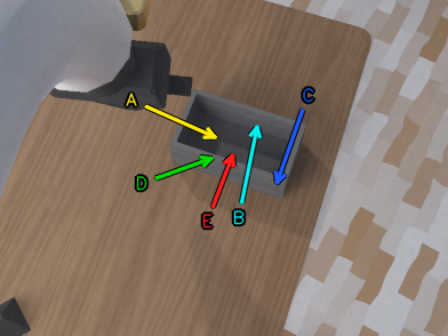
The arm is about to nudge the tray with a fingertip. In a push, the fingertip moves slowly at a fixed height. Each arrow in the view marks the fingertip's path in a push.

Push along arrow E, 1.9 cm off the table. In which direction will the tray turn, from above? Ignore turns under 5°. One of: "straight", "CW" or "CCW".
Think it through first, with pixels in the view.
The push goes from [212, 206] to [232, 155].
In the view, it goes mostly up.
The center of mass is at [237, 145].
The push's line passes through the center of mass.
Pushing up, through the center of mass, slides it with almost no turn.
Answer: straight
